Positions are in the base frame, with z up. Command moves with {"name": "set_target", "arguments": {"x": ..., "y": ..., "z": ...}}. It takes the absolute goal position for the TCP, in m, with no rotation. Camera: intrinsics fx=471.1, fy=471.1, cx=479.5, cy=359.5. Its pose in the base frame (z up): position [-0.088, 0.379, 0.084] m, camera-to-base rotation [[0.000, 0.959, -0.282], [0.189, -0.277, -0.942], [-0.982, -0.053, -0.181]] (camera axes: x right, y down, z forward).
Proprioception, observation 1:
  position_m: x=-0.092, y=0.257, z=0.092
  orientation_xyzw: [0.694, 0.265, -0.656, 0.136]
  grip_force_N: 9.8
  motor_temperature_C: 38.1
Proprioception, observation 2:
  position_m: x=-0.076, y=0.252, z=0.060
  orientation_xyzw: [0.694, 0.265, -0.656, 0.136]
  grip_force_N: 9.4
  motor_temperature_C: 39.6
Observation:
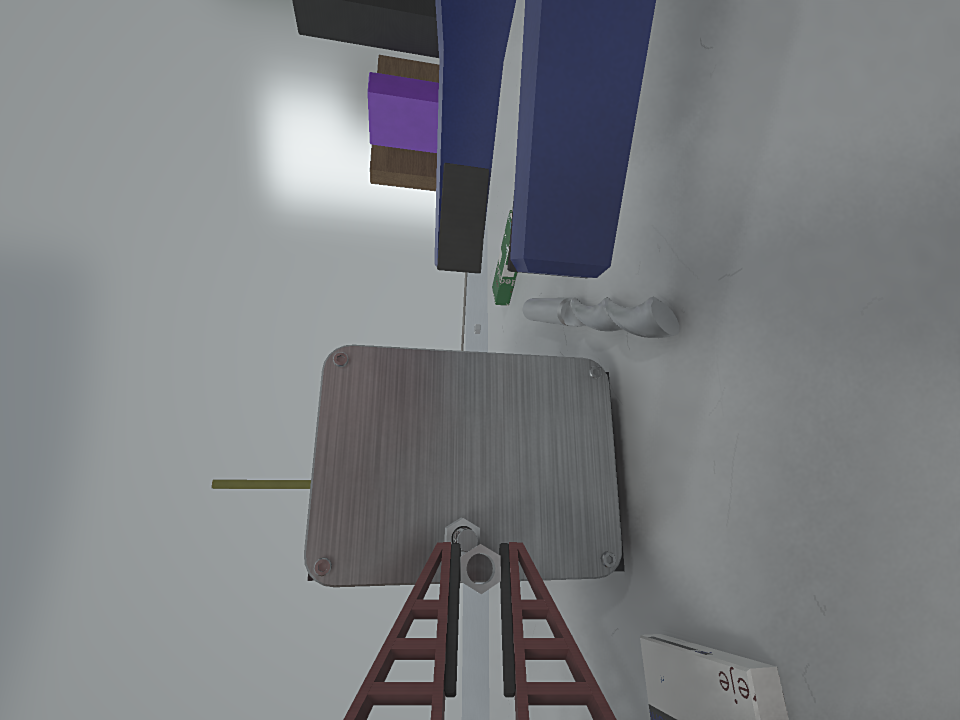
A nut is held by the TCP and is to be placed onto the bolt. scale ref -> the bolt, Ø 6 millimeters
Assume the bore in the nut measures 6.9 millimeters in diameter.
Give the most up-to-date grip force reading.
9.4 N
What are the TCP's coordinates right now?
x=-0.076, y=0.252, z=0.060
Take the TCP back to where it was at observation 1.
{"name": "set_target", "arguments": {"x": -0.092, "y": 0.257, "z": 0.092}}
